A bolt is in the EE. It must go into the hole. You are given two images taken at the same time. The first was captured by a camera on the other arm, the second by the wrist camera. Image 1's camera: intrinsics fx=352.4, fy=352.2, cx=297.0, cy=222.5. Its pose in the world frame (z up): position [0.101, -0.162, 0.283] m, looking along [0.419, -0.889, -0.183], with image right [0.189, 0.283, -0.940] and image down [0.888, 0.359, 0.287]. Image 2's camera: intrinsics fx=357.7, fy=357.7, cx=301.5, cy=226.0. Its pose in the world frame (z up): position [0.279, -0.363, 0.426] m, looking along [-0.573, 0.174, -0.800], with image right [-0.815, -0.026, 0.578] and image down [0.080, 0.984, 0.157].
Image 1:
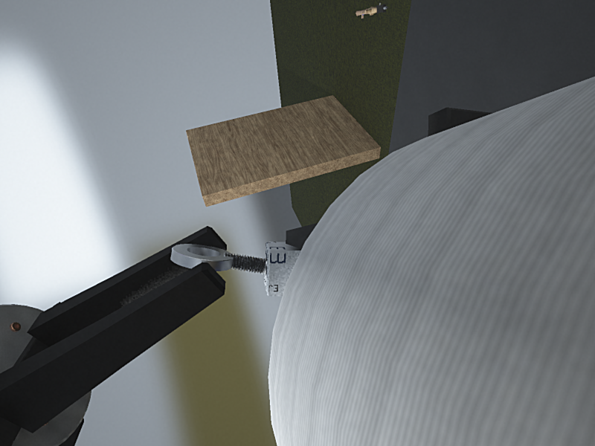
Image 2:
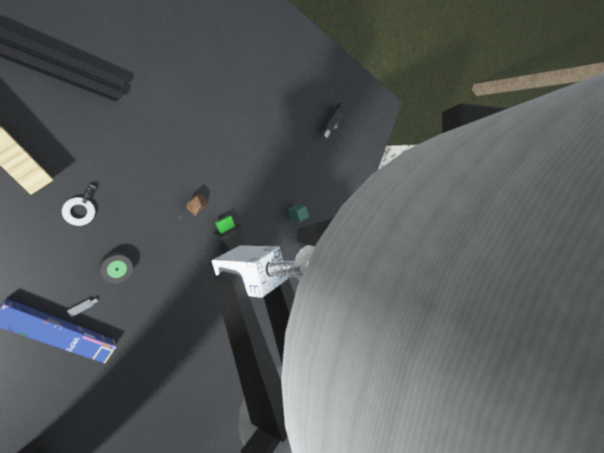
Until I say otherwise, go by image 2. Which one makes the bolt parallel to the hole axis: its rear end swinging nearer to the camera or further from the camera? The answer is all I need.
Nearer
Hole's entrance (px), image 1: (266, 266)
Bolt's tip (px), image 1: (264, 266)
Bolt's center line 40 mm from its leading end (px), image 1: (178, 252)
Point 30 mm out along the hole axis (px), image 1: (201, 265)
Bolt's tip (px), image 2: (272, 268)
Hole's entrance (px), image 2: (271, 268)
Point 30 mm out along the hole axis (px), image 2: (318, 272)
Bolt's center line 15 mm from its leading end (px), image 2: (297, 269)
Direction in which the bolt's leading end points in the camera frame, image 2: [-0.87, 0.04, 0.49]
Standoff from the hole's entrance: 0.7 mm
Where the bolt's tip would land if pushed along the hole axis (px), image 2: (271, 268)
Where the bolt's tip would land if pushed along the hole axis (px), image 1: (266, 266)

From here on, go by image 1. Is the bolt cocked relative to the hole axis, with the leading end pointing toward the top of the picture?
No

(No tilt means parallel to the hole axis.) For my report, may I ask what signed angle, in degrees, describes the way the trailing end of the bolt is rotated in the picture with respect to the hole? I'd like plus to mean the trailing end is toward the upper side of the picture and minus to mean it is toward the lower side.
+8°
